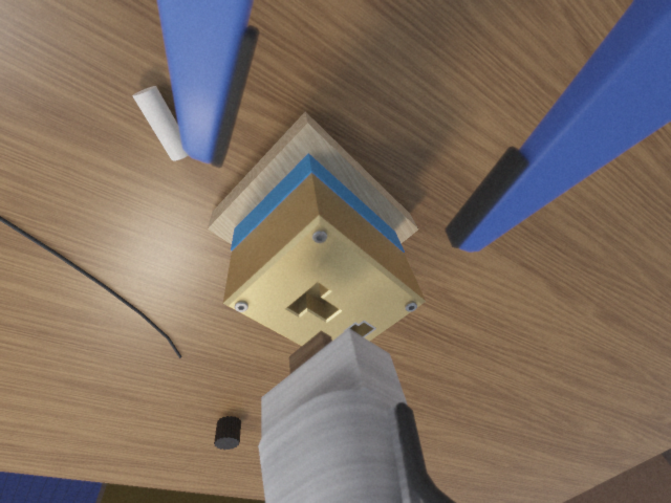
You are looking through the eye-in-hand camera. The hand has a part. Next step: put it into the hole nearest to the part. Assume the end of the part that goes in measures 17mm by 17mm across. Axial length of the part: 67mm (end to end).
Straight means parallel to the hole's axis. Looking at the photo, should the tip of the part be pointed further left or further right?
It should be pointed further right.

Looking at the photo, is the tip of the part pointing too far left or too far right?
It's pointing too far left.

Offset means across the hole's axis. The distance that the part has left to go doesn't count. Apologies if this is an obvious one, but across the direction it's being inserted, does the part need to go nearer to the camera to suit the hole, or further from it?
further

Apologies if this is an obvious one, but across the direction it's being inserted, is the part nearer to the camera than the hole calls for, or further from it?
nearer

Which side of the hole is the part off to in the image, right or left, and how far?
Left, 1 mm

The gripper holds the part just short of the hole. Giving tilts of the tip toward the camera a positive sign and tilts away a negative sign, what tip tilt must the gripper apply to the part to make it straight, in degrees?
+1.6°

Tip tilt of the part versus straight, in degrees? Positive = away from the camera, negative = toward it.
+1.6°

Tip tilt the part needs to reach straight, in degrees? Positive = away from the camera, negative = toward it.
-1.6°
